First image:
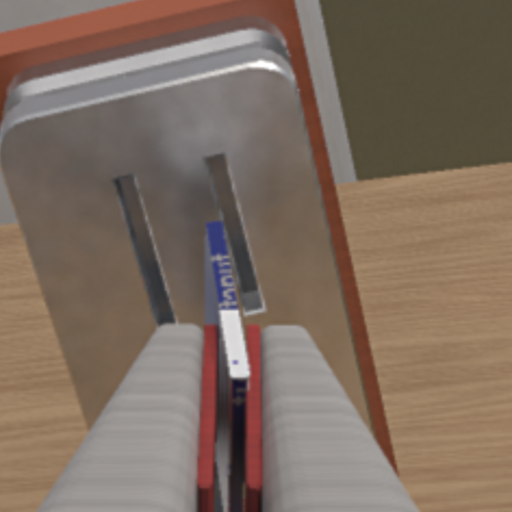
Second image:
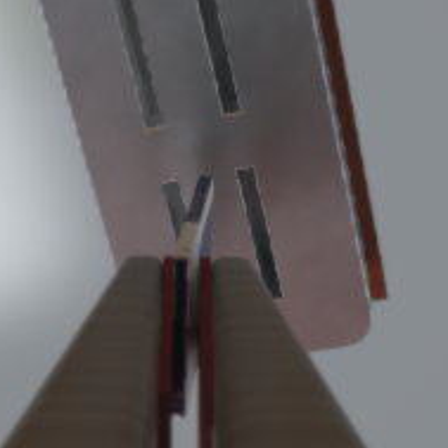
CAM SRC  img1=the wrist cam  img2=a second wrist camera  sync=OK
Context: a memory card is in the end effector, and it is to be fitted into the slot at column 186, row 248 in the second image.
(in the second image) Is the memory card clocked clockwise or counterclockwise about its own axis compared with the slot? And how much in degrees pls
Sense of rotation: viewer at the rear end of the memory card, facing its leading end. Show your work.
Across its leading end, its midline runs from (197, 247) to (211, 248)
Matched to the slot, that would run from (198, 248) to (211, 246)
So it's rolled about 14° clockwise
Final answer: 14 degrees clockwise
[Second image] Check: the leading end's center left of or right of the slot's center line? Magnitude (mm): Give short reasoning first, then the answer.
Leading end at (204, 247), slot at (186, 248)
Gap along the axis ≈ 8.2 mm
Pushed straight in, it lands at (207, 223)
Its miss has a component of 17.6 px right
Scale that way ≈ 6.12 px/mm
Offset = 17.6 / 6.12 = 2.9 mm
Final answer: 2.9 mm right
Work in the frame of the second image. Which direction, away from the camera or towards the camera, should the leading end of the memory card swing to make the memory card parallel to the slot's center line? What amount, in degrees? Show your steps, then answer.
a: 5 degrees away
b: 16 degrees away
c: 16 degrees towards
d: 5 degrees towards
If it were straight, the memory card would be seen about 28° from end-on
It's seen about 23° from end-on
Its rear end leans 28 - 23 = 5° towards the camera, so its leading end points away from the camera
Final answer: d
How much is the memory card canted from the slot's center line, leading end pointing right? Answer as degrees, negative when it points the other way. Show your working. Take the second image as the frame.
Leading end at (204, 247)
30 mm back along its center line: (181, 332)
If it were straight, that would be at (191, 351)
The difference has a component of 12.3 px left
At about 7.4 px/mm, that's 12.3 / 7.4 = 1.7 mm
Its rear end leans asin(1.7 / 30) = 3° that way, so its leading end points right
Final answer: +3
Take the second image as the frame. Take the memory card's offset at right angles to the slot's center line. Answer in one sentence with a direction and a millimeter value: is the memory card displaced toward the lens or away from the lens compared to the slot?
It is displaced 5.1 mm toward the lens.
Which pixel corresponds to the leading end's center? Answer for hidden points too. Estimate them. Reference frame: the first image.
(212, 297)
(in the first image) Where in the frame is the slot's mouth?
(235, 236)
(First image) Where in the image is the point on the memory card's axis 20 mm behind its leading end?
(227, 392)
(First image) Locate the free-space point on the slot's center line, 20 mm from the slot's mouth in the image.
(244, 310)
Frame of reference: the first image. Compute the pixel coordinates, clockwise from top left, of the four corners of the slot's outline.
(204, 159), (224, 154), (263, 309), (245, 313)
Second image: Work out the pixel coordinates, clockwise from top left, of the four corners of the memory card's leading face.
(199, 175), (213, 176), (209, 316), (196, 315)
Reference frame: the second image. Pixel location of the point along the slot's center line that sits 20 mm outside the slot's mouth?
(176, 311)
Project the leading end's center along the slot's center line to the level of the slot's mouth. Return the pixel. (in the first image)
(209, 267)
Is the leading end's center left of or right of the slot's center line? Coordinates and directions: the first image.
left
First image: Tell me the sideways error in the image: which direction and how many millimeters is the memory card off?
Left, 3.9 mm
